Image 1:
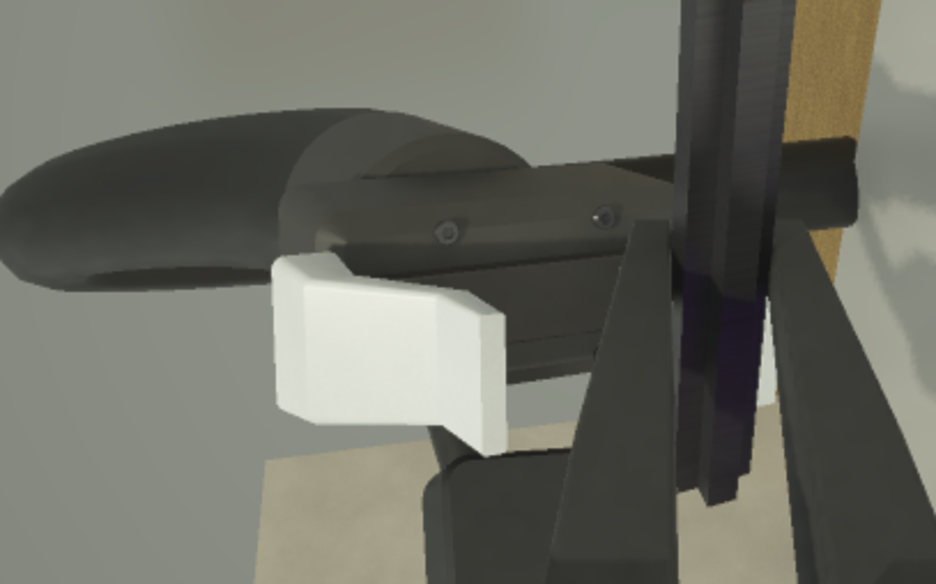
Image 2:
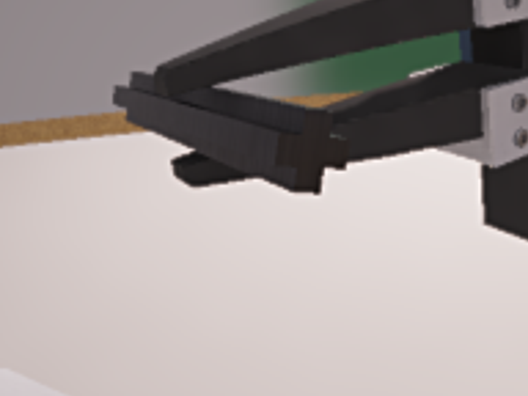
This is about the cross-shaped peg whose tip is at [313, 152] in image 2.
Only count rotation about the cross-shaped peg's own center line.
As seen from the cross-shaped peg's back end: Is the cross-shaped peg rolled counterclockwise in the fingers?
yes
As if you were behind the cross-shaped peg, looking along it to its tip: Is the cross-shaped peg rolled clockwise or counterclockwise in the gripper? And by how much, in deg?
counterclockwise, 20°
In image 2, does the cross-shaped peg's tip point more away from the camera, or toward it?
toward
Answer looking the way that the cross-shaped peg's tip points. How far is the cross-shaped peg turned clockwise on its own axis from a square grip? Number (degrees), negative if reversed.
-20
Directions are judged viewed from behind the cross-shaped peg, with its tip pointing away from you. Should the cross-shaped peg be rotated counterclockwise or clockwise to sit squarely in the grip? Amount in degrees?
clockwise, 20°
